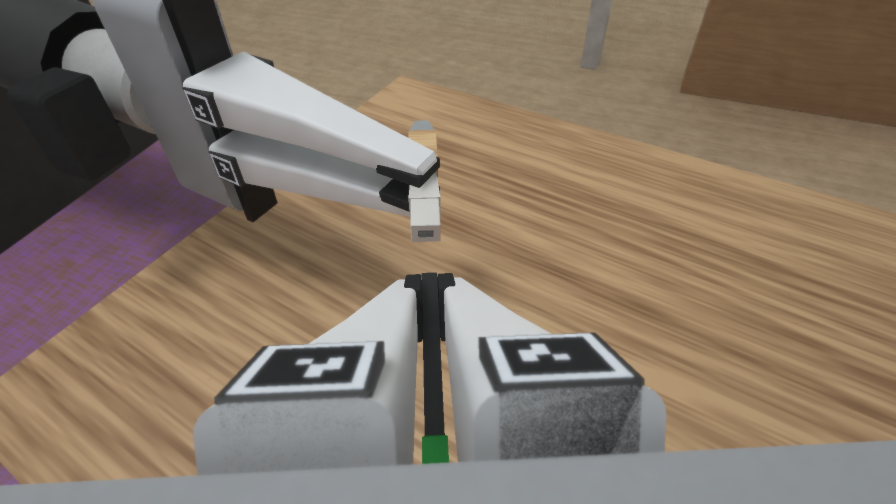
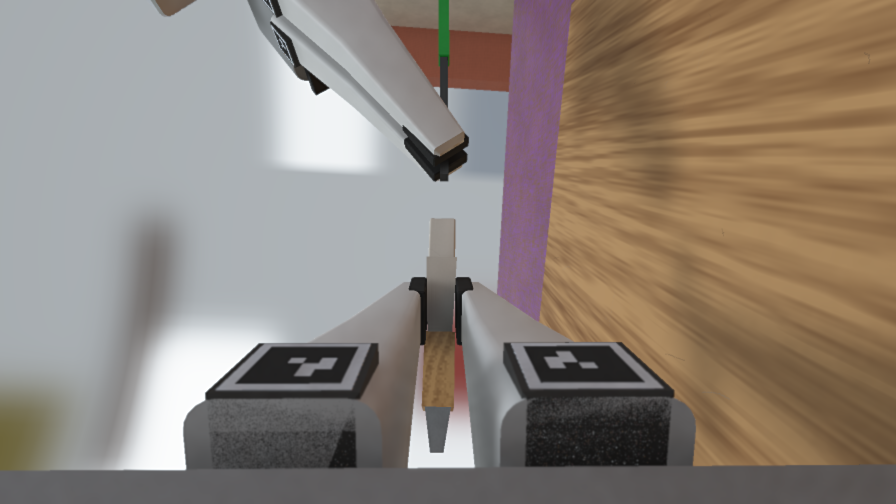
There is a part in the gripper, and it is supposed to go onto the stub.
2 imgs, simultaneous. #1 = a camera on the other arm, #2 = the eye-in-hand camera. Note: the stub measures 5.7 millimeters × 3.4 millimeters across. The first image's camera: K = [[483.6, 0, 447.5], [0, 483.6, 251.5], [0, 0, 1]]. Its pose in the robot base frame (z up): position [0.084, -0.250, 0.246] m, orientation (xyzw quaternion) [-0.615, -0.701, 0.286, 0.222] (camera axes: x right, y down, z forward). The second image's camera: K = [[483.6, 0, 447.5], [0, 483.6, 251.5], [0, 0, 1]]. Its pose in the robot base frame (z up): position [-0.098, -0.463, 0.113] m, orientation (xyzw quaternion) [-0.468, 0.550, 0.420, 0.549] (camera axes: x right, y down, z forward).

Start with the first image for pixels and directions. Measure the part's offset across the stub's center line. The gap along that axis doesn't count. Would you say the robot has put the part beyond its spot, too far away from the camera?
No
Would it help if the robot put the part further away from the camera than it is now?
Yes
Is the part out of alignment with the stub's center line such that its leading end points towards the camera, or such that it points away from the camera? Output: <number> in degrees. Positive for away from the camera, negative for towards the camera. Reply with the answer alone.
1
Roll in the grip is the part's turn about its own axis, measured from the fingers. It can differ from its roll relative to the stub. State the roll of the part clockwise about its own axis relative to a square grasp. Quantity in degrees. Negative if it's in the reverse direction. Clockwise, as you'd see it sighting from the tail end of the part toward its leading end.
0
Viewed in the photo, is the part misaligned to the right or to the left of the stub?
Left
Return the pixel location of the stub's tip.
(429, 275)
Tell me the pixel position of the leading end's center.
(425, 233)
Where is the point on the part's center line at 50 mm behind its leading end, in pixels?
(423, 159)
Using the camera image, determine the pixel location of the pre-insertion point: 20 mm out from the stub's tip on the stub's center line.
(428, 238)
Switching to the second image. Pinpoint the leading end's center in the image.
(442, 225)
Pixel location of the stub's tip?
(444, 177)
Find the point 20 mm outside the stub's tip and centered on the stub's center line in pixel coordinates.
(444, 221)
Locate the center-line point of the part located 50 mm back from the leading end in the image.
(439, 356)
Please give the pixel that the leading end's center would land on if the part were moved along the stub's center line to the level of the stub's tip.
(442, 176)
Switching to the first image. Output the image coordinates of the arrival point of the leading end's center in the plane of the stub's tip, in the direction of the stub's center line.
(426, 274)
